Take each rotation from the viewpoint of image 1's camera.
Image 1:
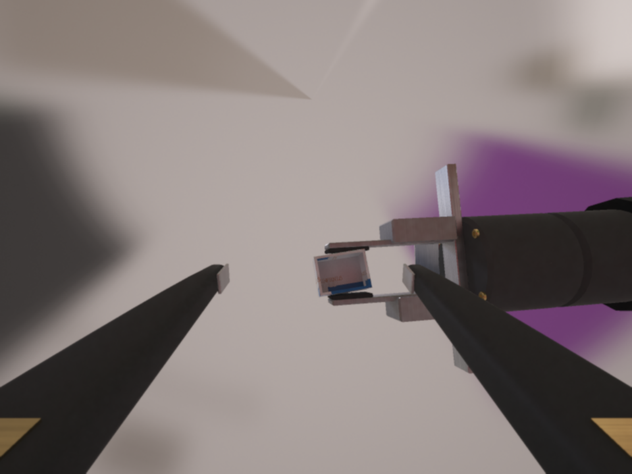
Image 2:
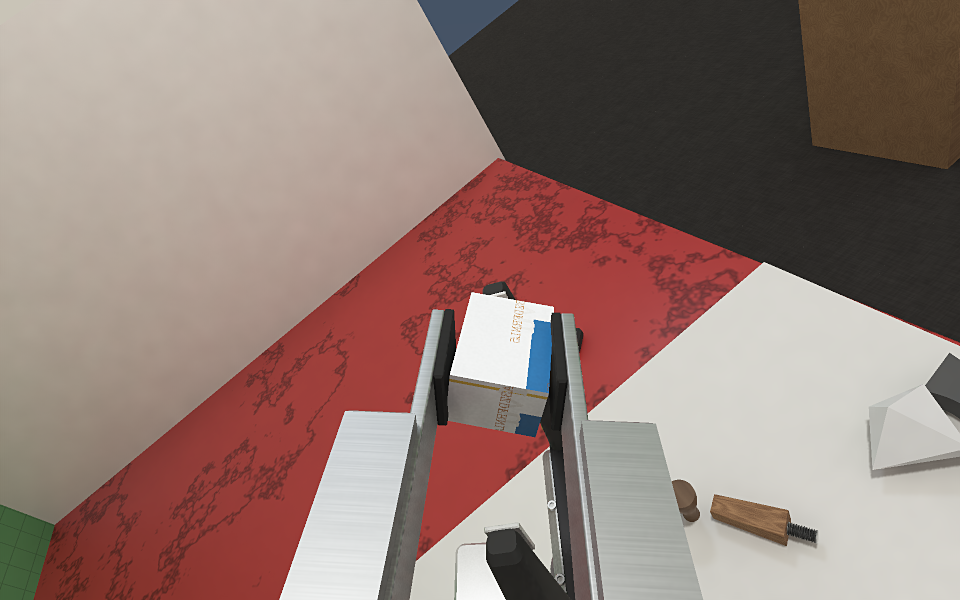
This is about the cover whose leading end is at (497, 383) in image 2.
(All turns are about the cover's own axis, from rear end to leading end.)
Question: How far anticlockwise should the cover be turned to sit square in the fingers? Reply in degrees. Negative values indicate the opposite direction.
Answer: -5.3

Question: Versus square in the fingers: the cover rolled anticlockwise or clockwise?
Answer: Anticlockwise
